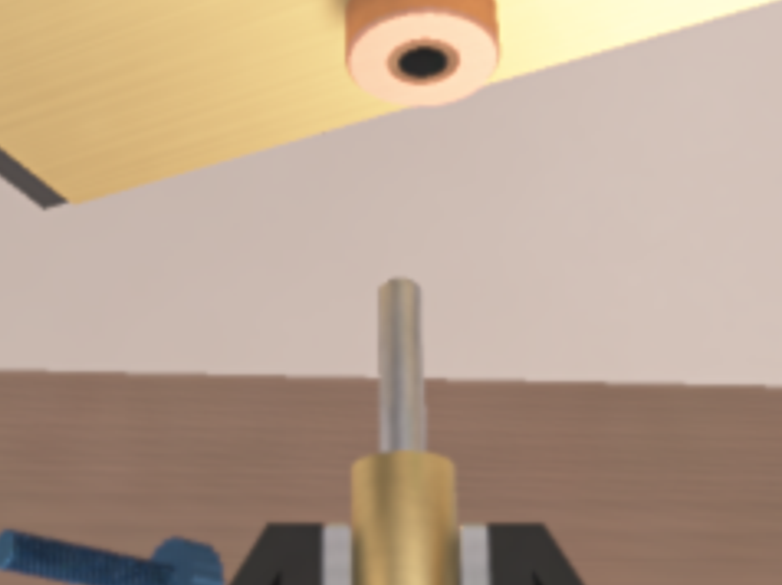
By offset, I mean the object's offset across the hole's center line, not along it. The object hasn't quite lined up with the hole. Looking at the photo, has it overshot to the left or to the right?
It has overshot to the left.

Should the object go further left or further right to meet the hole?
right

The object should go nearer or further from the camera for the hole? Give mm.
Nearer, 7.4 mm.

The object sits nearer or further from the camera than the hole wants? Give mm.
Further, 7.4 mm.
